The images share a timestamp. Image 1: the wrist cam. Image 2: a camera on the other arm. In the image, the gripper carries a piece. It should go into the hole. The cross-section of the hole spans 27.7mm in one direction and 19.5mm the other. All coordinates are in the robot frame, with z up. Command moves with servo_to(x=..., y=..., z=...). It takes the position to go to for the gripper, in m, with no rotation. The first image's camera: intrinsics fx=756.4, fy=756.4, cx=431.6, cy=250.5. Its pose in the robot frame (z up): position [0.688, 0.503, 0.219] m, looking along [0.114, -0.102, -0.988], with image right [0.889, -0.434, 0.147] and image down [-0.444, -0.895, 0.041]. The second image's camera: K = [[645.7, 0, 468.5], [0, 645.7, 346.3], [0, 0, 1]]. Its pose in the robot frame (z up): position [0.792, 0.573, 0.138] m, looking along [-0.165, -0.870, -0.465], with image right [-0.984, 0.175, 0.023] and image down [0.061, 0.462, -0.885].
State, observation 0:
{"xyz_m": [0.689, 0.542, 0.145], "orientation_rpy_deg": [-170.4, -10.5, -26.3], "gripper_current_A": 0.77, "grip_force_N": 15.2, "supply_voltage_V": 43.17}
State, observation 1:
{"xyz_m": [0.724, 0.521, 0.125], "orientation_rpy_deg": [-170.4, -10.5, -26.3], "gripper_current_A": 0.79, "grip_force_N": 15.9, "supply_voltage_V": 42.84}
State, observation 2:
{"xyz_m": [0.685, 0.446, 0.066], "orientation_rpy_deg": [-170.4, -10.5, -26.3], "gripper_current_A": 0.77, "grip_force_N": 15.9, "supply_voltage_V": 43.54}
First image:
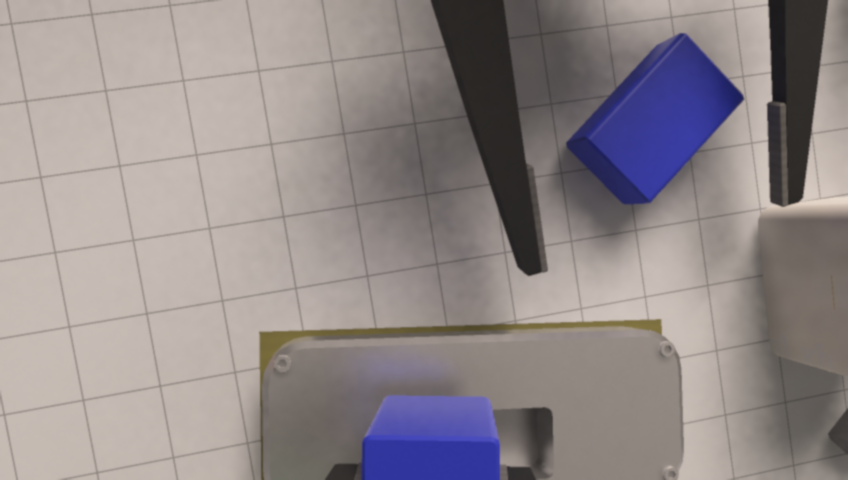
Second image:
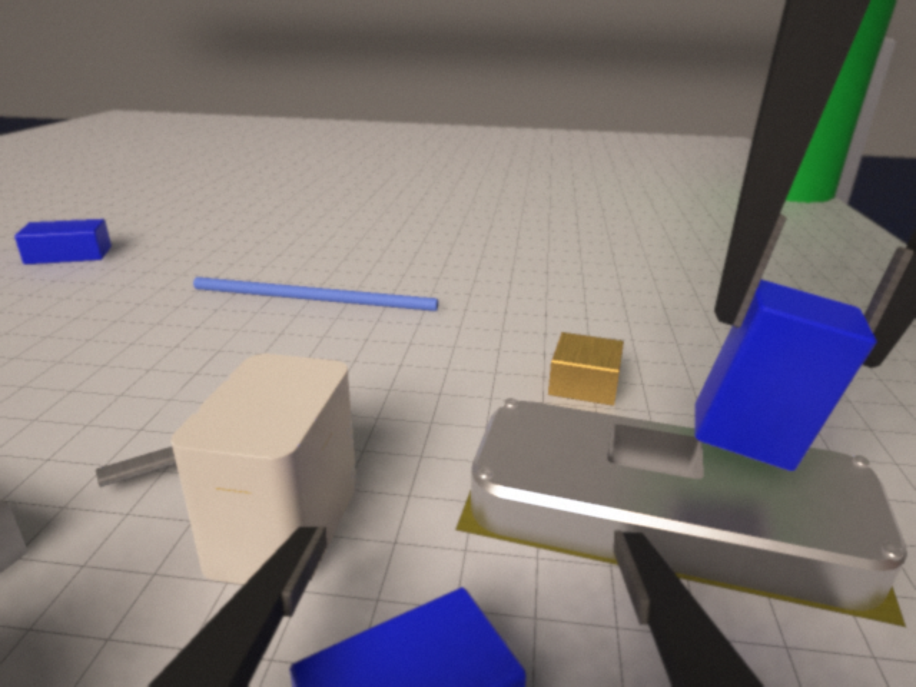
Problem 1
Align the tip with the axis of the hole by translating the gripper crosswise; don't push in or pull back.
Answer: servo_to(x=0.701, y=0.430, z=0.067)
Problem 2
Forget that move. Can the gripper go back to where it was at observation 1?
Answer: servo_to(x=0.724, y=0.521, z=0.125)
